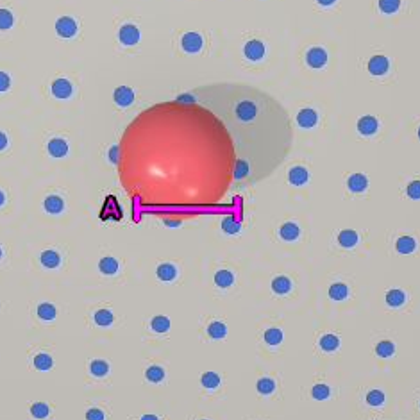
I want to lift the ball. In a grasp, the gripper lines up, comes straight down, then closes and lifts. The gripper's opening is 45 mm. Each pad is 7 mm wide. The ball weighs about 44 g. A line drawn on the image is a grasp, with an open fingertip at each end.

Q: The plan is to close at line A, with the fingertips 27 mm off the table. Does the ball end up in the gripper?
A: No
